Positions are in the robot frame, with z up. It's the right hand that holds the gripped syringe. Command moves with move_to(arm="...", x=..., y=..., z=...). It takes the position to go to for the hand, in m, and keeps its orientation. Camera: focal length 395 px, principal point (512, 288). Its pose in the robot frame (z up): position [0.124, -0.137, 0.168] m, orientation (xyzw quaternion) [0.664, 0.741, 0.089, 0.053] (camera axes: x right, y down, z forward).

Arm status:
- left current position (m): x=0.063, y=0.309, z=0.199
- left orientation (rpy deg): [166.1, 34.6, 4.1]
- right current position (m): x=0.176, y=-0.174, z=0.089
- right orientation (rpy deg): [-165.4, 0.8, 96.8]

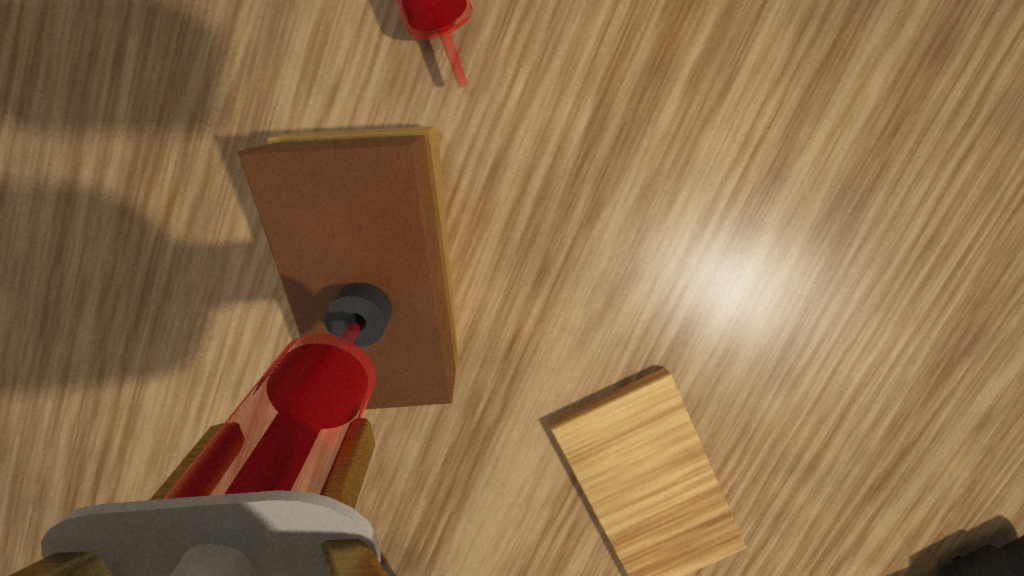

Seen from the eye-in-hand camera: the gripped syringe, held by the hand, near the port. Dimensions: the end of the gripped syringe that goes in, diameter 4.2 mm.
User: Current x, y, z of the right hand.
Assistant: x=0.176, y=-0.174, z=0.089
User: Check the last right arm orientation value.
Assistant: [-165.4, 0.8, 96.8]
